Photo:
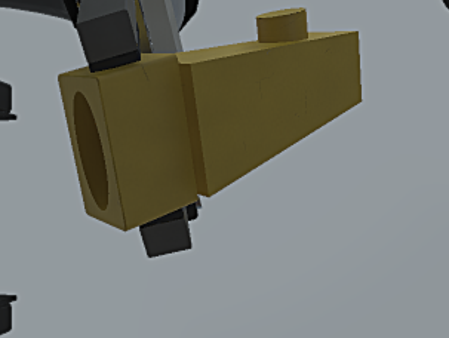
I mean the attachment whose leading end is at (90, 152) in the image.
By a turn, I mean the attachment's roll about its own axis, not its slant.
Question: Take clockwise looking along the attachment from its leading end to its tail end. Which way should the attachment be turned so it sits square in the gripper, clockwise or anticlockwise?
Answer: clockwise
